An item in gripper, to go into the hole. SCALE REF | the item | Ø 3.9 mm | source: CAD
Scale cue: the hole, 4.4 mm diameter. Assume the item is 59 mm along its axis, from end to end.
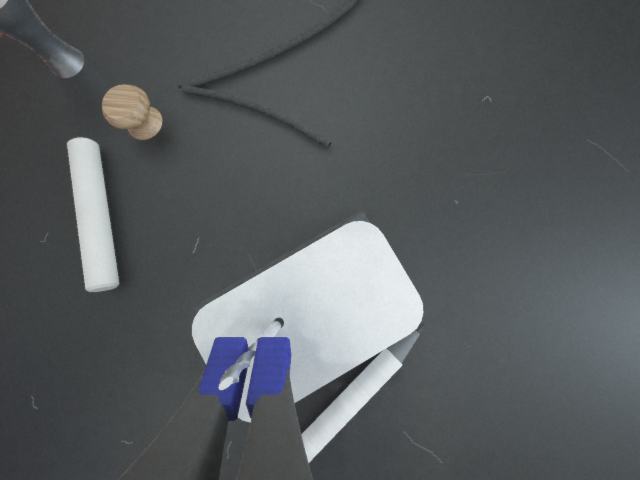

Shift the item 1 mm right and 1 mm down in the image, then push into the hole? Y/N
No. That move goes the wrong way. Tilt the item's rear end 2° right, pivoting on its leading end. Shift the item 1 mm right and 1 mm up in the image. Then push it straight in.

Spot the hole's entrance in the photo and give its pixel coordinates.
(278, 323)

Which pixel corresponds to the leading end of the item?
(276, 325)

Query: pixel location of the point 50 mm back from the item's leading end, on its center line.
(239, 368)

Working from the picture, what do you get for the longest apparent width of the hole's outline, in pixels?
11 px

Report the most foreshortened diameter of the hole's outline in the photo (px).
10 px

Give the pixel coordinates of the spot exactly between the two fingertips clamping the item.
(254, 346)

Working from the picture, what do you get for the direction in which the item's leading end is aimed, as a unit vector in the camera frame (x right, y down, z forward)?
[0.04, 0.08, 1.00]

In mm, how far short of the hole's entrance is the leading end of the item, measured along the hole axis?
Unclear from nearly end-on: about 0 to 2 mm. A side view would settle it.

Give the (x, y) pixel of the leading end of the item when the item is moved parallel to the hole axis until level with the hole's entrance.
(276, 325)
